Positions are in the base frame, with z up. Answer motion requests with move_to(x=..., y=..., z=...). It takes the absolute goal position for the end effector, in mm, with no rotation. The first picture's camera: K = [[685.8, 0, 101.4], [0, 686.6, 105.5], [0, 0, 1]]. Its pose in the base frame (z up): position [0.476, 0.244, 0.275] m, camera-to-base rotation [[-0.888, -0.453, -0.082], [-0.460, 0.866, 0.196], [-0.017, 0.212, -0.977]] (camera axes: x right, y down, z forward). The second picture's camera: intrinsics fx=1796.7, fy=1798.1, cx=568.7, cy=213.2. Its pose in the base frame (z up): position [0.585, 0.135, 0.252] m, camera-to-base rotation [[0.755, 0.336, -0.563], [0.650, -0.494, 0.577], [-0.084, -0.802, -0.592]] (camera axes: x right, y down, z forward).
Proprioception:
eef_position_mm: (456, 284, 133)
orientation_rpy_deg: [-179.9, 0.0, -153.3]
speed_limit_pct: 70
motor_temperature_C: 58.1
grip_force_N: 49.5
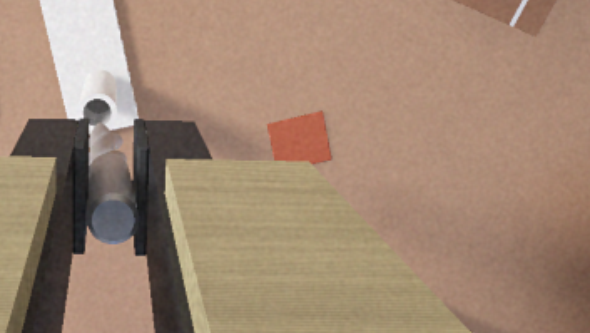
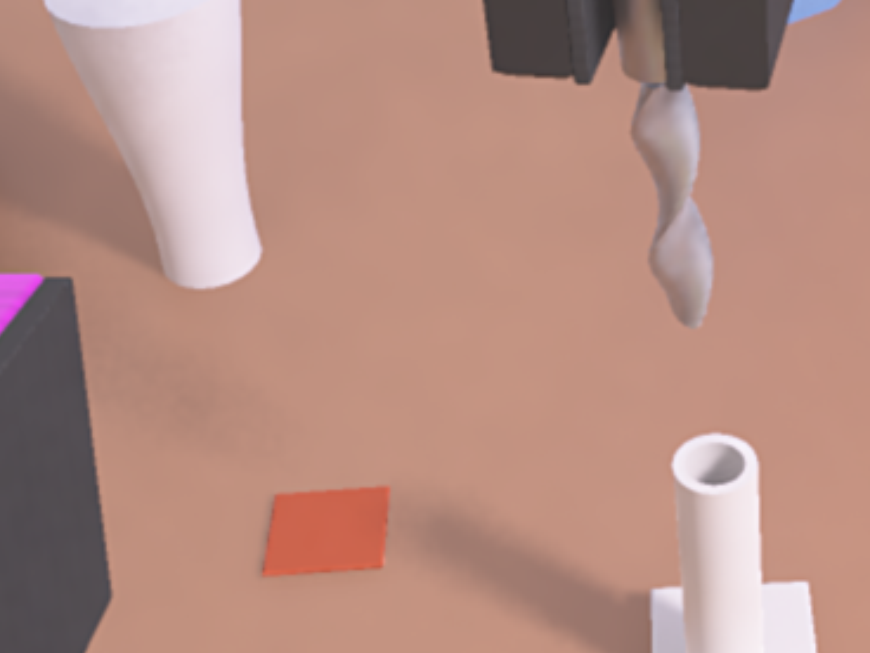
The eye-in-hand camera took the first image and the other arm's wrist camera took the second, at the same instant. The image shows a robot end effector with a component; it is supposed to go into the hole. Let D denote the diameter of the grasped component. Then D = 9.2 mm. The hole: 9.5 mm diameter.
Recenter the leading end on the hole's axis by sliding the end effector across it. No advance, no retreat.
move_to(x=459, y=285, z=133)
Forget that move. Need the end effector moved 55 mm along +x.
move_to(x=511, y=284, z=133)
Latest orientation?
[-179.9, 0.0, -153.3]
